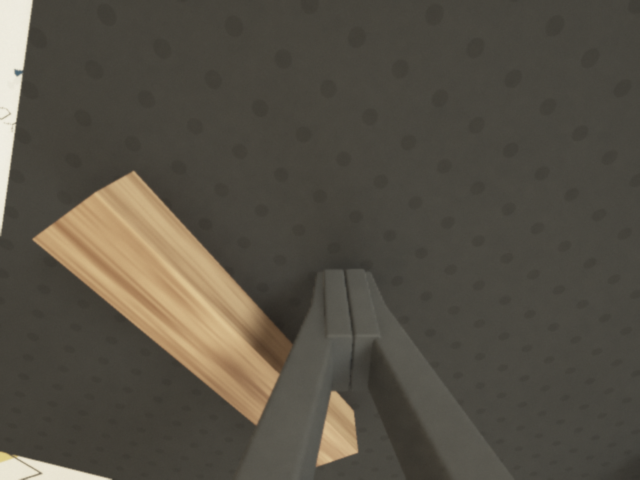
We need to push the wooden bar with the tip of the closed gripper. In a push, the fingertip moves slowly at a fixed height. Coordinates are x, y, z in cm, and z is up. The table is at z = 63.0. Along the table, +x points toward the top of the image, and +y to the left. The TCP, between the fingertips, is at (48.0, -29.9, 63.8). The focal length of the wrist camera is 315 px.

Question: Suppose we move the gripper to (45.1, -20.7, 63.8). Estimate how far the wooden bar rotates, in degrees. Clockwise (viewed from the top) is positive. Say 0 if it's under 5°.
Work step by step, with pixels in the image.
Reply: The push goes from (342, 294) to (130, 348).
In the image, it goes mostly left.
The center of mass is at (238, 349). Projected to the push's height, it's at (239, 345).
The push's line passes above the center of mass.
Pushing left, above the center of mass, turns it counterclockwise.
Answer: -43

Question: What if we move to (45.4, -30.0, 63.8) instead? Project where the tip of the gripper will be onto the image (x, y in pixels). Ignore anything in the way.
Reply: (343, 341)

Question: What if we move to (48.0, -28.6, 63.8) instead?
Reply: (311, 294)

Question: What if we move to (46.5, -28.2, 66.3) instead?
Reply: (299, 373)

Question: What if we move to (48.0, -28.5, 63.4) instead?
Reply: (308, 287)
